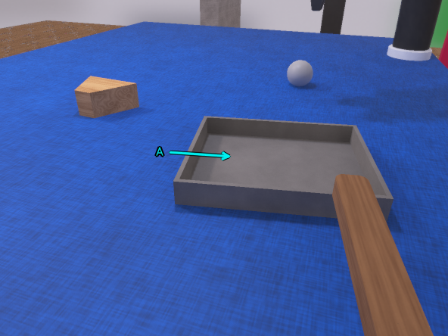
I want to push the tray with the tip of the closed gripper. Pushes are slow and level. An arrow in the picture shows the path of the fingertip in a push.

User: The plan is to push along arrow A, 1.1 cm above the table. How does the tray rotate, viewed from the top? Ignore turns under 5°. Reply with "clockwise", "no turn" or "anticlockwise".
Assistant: no turn
